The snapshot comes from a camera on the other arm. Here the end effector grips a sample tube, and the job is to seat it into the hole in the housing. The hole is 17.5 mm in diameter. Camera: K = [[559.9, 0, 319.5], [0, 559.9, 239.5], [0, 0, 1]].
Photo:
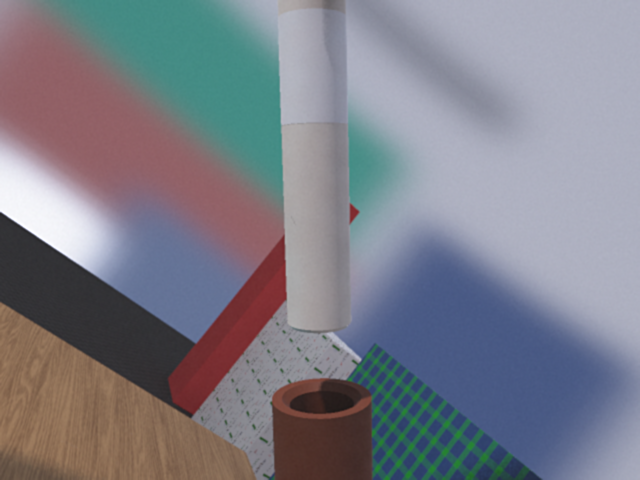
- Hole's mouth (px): (321, 396)
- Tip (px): (319, 324)
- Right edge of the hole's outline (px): (354, 395)
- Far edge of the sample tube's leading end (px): (319, 317)
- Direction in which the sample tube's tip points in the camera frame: [0.02, 0.99, 0.13]
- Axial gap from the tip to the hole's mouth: 0.020 m
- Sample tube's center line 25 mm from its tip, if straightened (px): (317, 231)
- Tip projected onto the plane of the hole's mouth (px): (321, 396)
